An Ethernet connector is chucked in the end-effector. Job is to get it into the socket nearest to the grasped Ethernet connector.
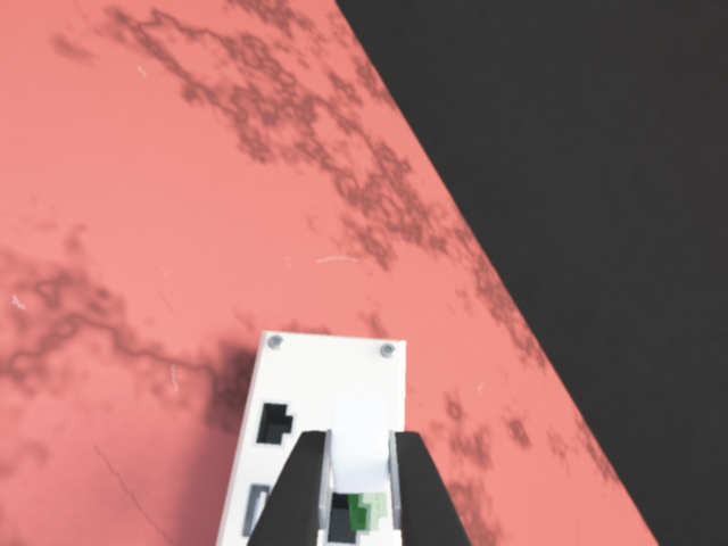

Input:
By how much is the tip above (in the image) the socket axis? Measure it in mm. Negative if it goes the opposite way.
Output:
0.5
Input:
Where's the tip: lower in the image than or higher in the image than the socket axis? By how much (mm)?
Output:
higher, 0.5 mm
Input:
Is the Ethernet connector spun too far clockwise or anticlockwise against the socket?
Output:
anticlockwise
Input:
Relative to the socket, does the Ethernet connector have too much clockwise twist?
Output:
No.
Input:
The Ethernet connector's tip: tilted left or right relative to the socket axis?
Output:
right
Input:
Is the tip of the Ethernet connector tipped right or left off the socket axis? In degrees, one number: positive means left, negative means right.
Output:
-5
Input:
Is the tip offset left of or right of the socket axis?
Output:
right
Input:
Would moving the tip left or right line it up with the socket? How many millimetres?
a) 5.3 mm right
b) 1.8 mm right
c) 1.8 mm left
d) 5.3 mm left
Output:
d
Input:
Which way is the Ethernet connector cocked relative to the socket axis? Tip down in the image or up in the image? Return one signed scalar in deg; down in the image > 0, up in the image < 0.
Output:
21
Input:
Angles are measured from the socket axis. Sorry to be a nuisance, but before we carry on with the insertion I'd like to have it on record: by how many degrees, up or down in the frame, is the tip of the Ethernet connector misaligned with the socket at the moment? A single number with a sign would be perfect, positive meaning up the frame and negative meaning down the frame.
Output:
-21°
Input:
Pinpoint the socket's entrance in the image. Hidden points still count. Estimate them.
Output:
(343, 517)
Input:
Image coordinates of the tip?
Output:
(365, 509)
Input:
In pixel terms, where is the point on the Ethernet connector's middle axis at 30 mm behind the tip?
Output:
(358, 420)
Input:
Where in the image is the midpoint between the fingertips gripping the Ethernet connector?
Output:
(360, 439)
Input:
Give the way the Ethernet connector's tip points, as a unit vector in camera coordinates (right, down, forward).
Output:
[0.05, 0.87, 0.50]
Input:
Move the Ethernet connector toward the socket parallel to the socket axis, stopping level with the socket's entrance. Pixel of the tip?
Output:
(364, 515)
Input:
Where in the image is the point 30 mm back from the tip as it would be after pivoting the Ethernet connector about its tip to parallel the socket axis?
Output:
(370, 467)
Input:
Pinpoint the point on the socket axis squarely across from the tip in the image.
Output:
(343, 511)
